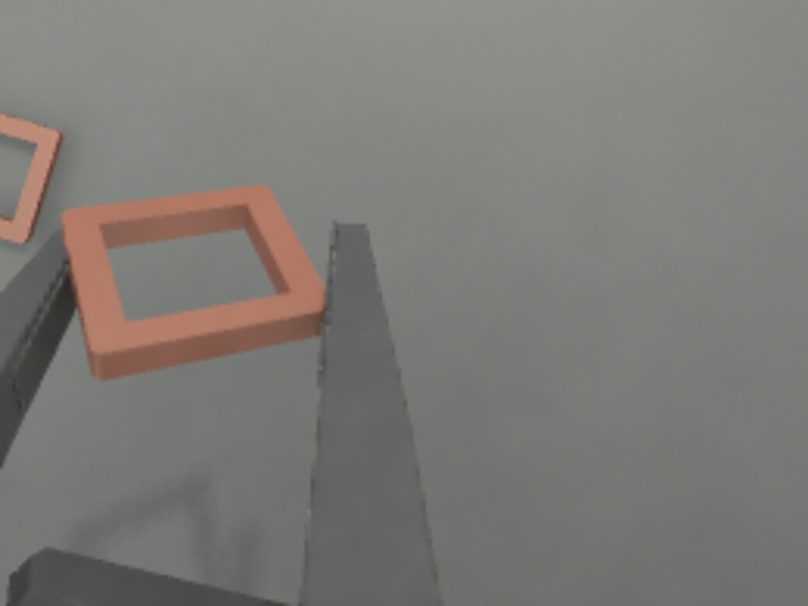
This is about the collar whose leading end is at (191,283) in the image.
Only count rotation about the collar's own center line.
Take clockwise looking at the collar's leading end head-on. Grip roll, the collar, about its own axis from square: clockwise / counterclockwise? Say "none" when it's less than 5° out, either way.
Clockwise
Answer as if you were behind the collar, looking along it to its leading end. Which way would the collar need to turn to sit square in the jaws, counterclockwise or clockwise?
Clockwise
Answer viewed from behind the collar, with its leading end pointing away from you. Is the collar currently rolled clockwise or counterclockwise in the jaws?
Counterclockwise
